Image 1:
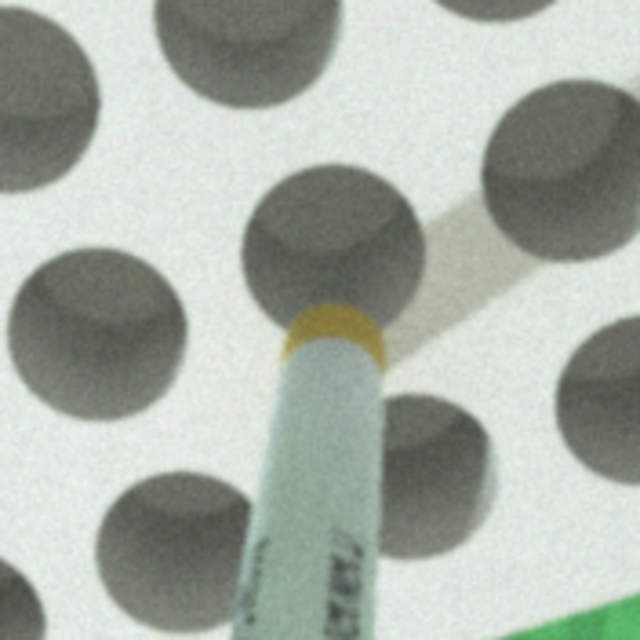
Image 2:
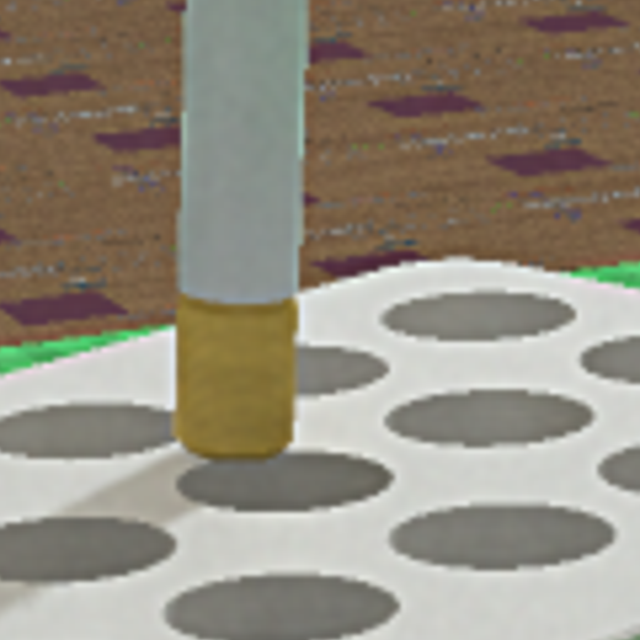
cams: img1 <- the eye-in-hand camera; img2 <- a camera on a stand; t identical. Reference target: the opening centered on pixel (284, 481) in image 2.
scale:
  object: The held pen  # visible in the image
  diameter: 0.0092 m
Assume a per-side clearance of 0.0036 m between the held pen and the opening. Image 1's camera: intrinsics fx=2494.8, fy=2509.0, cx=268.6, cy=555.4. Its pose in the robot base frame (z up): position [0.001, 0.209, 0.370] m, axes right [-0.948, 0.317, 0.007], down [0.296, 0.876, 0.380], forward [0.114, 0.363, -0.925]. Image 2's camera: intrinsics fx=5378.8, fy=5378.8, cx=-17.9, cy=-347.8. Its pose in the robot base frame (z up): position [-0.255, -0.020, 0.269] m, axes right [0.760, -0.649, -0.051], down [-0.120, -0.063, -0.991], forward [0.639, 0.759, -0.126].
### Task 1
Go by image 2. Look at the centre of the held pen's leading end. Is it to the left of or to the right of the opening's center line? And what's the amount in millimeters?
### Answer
left, 3.7 mm
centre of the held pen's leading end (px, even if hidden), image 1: (334, 350)
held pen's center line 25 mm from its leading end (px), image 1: (325, 433)
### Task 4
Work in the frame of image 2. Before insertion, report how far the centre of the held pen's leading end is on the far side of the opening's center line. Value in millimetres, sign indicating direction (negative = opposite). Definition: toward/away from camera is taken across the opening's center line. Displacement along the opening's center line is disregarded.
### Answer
7.9
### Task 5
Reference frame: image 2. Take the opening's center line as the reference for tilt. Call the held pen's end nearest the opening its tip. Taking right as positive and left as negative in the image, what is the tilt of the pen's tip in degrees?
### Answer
-4°
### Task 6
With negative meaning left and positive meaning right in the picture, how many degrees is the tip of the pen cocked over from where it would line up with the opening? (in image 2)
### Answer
-4°
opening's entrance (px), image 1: (333, 254)
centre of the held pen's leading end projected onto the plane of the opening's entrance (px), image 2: (233, 454)
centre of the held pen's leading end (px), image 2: (233, 449)
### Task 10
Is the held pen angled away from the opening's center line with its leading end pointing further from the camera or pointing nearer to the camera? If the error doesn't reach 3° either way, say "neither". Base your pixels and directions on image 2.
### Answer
neither
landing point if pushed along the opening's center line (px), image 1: (334, 349)
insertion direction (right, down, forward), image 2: [0.05, 0.99, 0.13]
